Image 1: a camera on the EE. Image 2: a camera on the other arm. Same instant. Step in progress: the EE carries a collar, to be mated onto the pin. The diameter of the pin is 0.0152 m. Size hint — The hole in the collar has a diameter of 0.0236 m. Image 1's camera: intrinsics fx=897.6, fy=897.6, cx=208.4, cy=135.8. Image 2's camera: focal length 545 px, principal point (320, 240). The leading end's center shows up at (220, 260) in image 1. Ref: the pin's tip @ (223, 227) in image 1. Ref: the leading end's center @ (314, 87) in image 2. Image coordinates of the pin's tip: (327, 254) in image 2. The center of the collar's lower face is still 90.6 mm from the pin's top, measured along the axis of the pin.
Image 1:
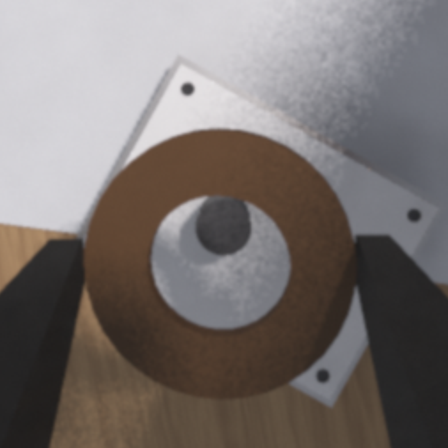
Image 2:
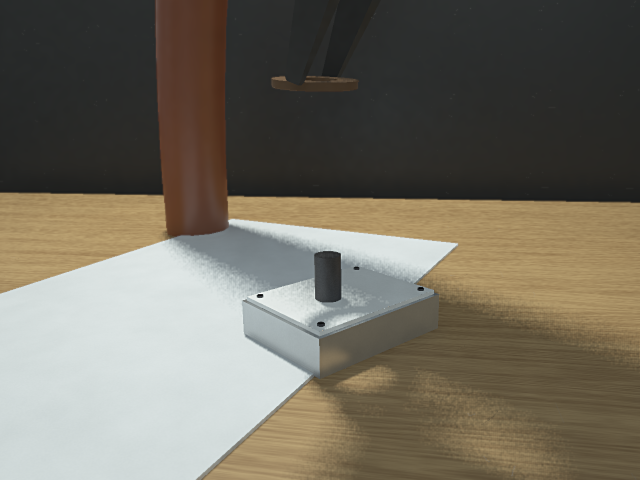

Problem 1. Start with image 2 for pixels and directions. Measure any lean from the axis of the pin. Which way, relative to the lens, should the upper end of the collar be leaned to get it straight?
Away from the lens
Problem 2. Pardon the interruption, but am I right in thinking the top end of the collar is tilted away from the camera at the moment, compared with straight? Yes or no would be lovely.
No
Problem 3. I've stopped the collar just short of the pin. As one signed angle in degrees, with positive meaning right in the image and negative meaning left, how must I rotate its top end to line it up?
-2°
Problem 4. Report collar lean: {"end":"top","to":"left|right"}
{"end":"top","to":"right"}
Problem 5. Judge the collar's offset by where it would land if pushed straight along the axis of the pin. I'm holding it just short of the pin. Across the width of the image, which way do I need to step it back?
To the right.
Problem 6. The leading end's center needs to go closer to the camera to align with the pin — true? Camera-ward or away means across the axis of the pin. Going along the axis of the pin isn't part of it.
Yes
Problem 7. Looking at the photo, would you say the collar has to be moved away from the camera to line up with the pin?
No
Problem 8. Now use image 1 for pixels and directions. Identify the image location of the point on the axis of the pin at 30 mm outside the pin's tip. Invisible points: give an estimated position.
(222, 243)
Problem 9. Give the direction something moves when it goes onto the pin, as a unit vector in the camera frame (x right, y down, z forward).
[0.02, -0.02, 1.00]
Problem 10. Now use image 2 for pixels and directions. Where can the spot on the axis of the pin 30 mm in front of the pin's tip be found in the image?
(326, 202)
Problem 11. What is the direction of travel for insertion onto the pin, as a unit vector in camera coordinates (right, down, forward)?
[0.02, 0.97, 0.25]
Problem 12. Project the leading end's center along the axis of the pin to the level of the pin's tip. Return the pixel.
(318, 253)
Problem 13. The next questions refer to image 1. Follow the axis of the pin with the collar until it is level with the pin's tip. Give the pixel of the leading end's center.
(223, 206)
